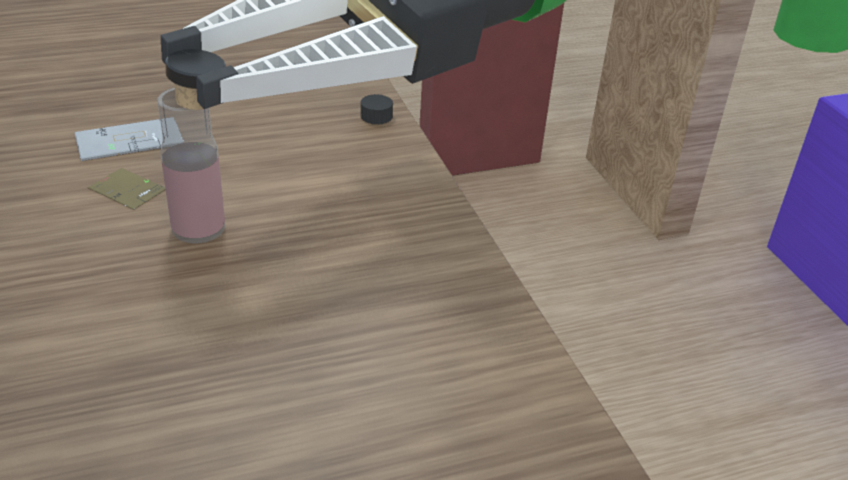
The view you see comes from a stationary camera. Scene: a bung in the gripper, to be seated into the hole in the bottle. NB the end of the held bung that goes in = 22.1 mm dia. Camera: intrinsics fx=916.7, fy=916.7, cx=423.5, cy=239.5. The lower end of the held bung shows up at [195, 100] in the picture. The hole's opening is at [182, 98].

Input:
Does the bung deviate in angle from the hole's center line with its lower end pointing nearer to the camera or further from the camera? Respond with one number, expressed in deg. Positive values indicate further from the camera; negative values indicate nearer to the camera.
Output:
0

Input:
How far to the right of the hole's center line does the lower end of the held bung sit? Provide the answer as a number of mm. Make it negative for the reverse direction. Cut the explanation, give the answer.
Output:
6.2

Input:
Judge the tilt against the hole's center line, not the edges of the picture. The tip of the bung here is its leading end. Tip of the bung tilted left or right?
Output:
Left

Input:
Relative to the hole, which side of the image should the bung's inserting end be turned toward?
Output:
Right

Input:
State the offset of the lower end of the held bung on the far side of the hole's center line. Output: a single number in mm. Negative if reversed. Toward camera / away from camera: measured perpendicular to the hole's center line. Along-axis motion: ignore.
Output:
-9.6

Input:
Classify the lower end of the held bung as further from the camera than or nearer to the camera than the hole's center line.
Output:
nearer

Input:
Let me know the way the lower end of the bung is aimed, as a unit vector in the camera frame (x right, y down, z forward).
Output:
[-0.17, 0.80, 0.57]

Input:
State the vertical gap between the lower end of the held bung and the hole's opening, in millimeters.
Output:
3.1 mm

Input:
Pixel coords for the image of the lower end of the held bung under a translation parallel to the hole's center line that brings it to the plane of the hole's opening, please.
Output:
[195, 105]

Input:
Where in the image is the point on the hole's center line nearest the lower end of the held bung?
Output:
[182, 93]

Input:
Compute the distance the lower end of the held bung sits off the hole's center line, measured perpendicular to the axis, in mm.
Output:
11.5 mm
